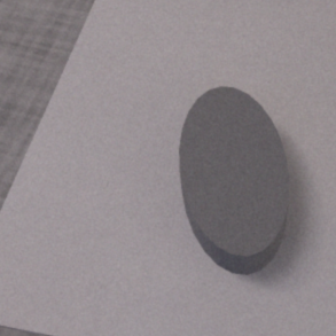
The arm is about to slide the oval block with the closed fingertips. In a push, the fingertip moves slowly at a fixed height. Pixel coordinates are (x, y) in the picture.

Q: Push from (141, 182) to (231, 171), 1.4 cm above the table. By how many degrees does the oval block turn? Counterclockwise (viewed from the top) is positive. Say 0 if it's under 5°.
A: 0
